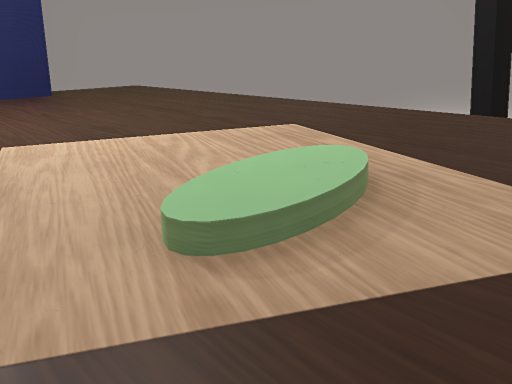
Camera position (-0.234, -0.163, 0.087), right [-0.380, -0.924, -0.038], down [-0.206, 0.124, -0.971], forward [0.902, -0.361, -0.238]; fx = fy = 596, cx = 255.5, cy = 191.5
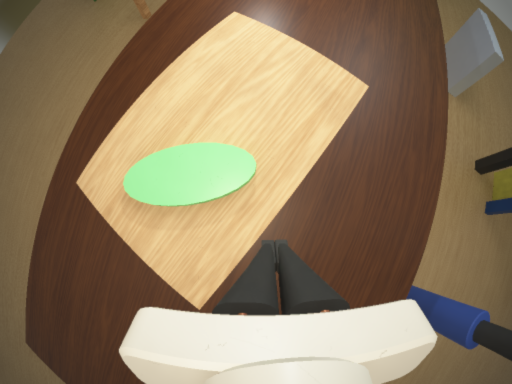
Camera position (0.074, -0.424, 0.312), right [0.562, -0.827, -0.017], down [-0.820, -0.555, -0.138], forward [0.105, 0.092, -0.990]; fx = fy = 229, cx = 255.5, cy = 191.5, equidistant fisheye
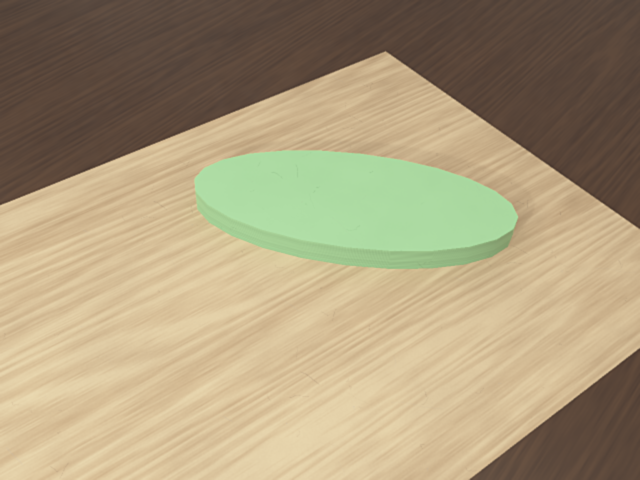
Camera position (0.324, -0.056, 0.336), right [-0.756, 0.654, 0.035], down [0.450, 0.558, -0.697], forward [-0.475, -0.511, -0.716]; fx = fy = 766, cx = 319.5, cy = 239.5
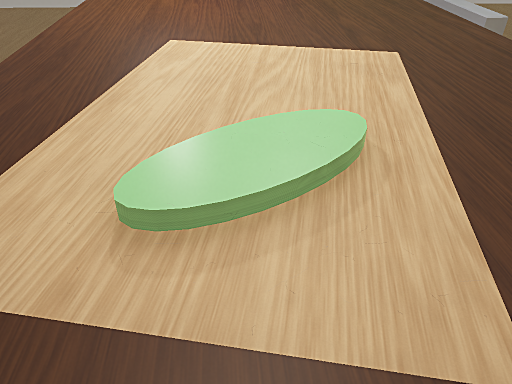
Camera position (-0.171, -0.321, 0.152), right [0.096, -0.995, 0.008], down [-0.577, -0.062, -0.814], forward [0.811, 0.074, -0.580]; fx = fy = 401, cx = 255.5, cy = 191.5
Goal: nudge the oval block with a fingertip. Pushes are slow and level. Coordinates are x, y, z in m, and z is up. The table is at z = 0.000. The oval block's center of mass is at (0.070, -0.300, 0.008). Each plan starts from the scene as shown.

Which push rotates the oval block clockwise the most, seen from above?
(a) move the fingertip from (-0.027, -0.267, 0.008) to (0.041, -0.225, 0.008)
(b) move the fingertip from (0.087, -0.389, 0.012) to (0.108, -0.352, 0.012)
(a)
